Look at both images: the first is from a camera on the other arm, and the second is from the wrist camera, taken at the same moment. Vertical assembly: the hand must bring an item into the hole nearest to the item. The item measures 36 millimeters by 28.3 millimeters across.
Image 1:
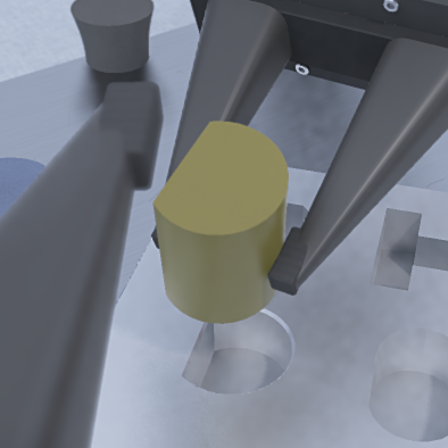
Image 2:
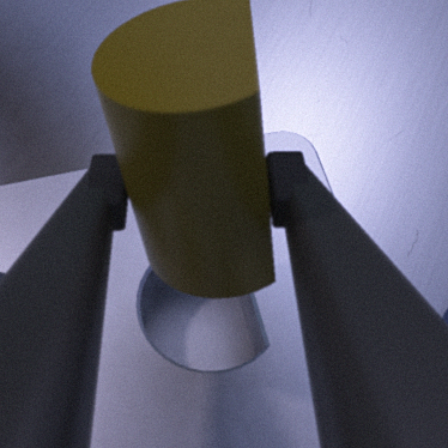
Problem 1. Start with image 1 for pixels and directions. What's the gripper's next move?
Tilt the item's back end 17° away from the camera, pivoting on its leading end. Turn it 12° counterclockwise, as seen from its back end. Shift the item 3.2 mm right. Then slide it straight in.
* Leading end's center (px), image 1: (221, 269)
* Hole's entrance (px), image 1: (233, 346)
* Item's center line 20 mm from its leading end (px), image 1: (219, 232)
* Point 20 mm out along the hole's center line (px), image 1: (232, 301)
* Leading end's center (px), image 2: (224, 234)
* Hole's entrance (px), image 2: (210, 301)
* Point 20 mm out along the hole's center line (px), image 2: (211, 268)
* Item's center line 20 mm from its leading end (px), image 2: (213, 166)
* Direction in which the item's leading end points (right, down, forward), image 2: [0.15, 0.66, 0.74]
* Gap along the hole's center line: 33.5 mm
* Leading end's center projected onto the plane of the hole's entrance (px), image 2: (219, 294)
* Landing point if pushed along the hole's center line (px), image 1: (223, 347)
